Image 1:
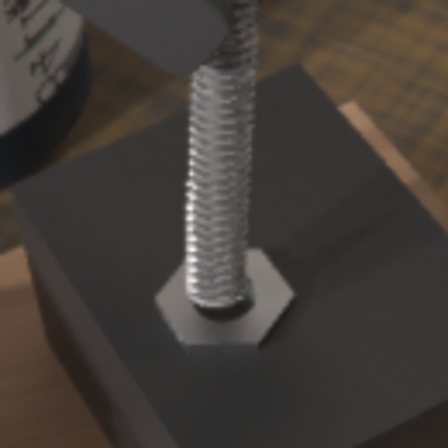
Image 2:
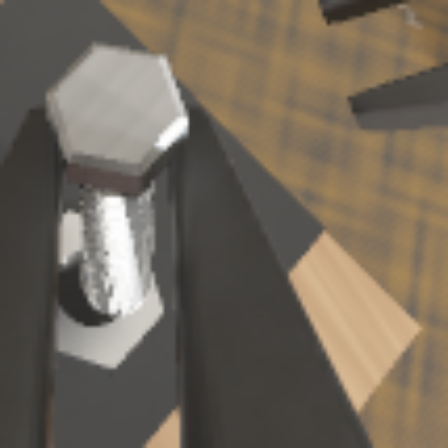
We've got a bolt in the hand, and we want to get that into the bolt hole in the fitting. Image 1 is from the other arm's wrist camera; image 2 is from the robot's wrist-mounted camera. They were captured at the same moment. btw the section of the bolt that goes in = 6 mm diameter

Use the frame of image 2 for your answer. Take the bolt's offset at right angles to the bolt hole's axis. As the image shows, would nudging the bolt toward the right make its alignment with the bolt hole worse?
Yes

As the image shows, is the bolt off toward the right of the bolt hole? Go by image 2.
Yes

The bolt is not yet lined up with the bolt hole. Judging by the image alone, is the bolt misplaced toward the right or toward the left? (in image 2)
Toward the right

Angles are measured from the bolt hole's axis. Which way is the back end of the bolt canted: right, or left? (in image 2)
It's canted left.
